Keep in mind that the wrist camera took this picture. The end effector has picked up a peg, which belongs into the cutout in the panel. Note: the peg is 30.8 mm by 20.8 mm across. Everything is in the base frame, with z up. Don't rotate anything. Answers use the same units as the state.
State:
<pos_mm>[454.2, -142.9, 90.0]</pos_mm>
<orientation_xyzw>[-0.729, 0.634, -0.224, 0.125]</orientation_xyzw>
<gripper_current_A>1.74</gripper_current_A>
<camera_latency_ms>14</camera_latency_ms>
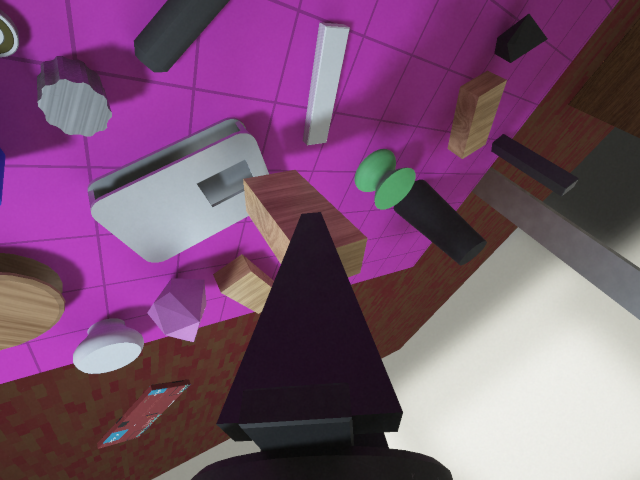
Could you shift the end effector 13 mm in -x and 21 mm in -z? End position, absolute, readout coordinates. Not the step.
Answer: [441.2, -142.9, 69.0]
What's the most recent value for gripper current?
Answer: 1.74 A
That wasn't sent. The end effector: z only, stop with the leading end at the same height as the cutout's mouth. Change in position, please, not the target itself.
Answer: [0.0, 0.0, -22.8]
